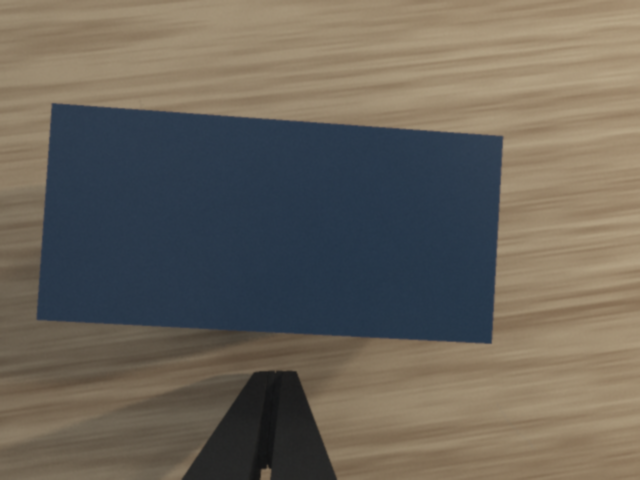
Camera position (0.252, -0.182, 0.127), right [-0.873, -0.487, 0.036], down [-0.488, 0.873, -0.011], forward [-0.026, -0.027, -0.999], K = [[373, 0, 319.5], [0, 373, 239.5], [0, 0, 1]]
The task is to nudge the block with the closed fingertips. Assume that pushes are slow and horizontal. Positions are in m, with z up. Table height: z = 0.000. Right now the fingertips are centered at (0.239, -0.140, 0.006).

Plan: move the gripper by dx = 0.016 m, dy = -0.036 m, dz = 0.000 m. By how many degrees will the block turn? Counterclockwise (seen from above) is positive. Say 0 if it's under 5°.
0

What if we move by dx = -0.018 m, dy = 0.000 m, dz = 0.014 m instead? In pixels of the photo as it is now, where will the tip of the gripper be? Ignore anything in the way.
(327, 425)
